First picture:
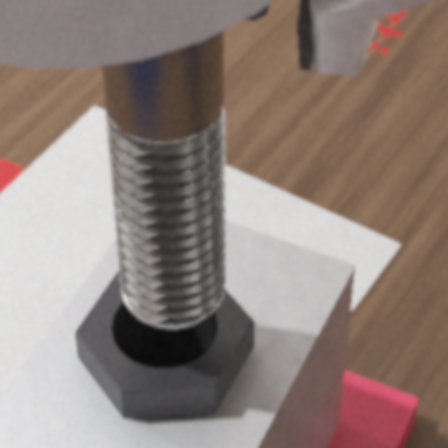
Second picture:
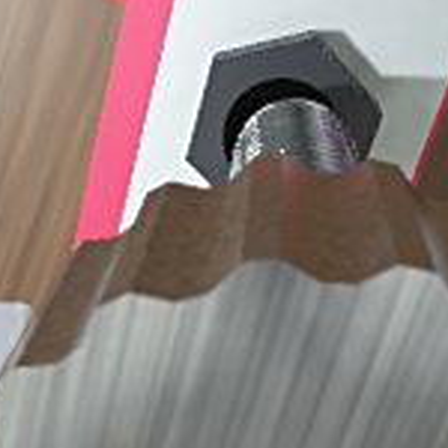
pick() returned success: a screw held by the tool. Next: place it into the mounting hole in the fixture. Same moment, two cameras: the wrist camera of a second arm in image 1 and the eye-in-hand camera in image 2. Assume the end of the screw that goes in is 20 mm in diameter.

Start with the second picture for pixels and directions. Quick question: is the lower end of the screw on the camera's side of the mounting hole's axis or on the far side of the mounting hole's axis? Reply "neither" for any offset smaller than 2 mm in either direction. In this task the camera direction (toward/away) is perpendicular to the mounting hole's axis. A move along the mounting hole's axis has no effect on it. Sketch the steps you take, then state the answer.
The second picture: tip at (295, 158), mounting hole at (282, 138)
The first picture: tip at (173, 289), mounting hole at (164, 325)
Let g be the gap along the axis, d the offset away from the second picture's camera, and s the offset to the right in the second picture
s ≈ 2.1 mm
In the second picture it looks 3.0 mm out along the axis: 0.27 g + 0.96 d - 0.02 s = 3.0
In the first picture it looks 6.6 mm out along the axis: 0.62 g - 0.76 d - 0.17 s = 6.6
Solving: g = 11.2 mm, d = 0.0 mm
Answer: neither
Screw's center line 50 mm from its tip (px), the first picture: (164, 89)
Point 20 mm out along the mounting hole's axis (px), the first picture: (160, 257)
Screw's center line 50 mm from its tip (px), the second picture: (298, 286)
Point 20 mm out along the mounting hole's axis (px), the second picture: (281, 174)
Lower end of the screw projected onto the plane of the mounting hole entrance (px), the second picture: (294, 139)
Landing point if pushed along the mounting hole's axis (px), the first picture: (175, 327)
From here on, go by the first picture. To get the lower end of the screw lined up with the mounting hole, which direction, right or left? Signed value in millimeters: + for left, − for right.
2.0
